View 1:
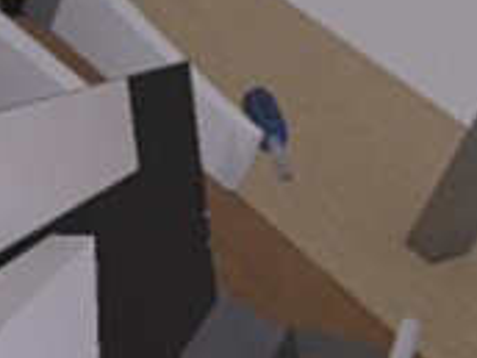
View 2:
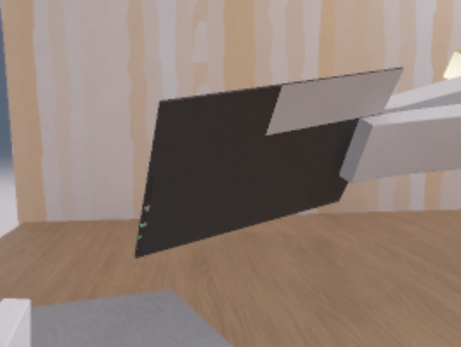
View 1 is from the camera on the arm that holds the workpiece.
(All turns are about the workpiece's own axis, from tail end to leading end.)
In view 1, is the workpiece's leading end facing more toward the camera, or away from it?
Away
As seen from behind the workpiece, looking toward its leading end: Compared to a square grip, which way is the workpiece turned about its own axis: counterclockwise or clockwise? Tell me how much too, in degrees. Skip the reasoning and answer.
6.1° counterclockwise
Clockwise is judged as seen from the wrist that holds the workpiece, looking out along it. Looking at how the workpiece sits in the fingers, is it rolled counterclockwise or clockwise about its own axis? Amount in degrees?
6.1° counterclockwise
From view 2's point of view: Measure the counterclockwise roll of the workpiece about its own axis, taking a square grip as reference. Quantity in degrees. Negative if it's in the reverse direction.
-6.1
